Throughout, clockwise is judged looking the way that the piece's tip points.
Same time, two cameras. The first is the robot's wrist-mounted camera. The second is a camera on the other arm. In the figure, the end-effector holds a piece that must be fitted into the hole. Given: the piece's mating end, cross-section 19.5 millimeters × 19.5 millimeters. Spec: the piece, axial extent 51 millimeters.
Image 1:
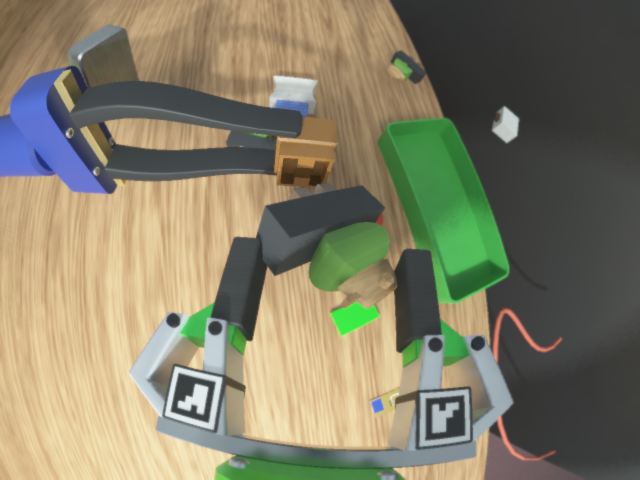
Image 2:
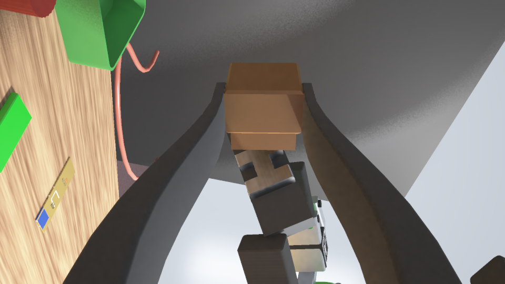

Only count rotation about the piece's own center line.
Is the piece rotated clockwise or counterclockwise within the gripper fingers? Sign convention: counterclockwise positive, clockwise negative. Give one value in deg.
-26.4
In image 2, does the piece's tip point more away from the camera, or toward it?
toward
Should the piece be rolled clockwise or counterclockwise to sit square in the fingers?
counterclockwise
